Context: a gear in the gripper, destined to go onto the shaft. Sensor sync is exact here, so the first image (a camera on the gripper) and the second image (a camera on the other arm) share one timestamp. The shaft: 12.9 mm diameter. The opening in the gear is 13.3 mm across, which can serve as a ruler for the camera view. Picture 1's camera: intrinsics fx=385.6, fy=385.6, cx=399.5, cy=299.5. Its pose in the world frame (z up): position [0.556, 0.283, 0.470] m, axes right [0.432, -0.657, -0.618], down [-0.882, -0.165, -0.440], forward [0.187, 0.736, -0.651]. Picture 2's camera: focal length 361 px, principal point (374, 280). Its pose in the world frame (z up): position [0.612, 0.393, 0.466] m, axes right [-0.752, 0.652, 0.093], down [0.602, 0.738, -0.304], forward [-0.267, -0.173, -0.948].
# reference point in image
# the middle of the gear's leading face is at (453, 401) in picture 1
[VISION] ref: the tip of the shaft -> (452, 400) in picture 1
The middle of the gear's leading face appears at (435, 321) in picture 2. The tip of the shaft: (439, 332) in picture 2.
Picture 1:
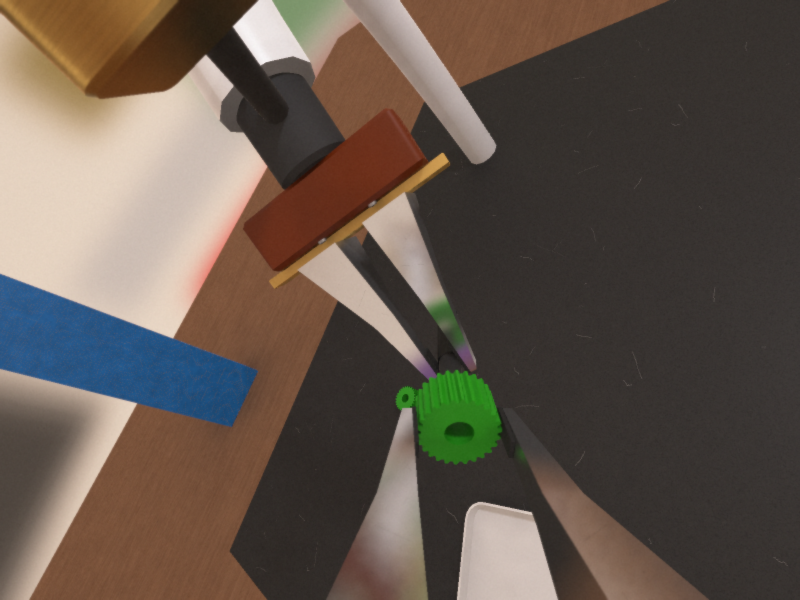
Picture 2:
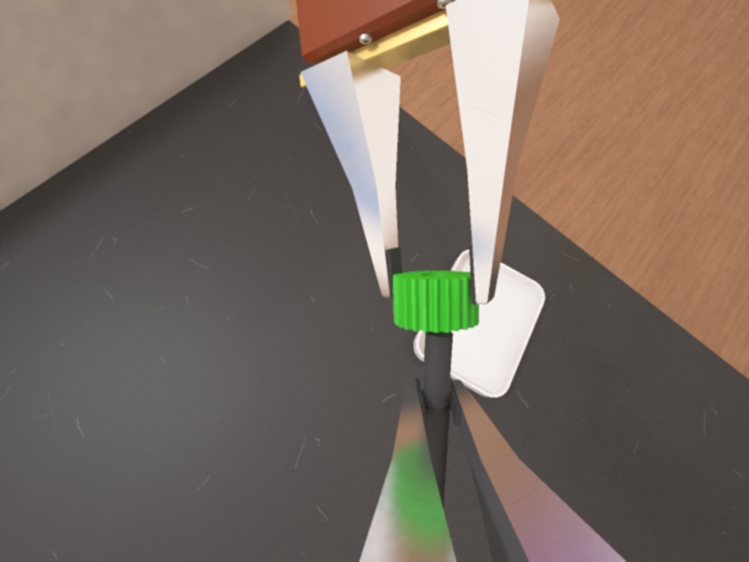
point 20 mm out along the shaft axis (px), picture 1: (454, 428)
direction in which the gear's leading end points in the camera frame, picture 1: [0.01, -0.42, 0.91]
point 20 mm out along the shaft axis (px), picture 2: (441, 290)
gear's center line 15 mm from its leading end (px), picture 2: (435, 288)
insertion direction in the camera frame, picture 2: [-0.03, 0.99, 0.16]
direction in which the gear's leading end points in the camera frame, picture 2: [0.03, 0.99, 0.12]
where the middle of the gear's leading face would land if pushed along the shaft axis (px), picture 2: (435, 334)
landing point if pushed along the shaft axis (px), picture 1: (453, 393)
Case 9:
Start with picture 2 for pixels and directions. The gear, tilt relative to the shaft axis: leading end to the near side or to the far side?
near side
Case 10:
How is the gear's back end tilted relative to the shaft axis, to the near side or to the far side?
far side
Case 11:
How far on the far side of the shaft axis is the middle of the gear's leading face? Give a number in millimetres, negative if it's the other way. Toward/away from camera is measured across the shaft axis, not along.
-3.8
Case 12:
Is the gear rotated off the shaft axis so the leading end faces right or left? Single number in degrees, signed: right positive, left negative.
3.8
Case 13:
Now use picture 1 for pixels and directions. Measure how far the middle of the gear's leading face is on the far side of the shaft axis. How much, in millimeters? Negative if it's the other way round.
-4.2
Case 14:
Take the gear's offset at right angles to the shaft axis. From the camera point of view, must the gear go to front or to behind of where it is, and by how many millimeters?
To behind, 4.2 mm
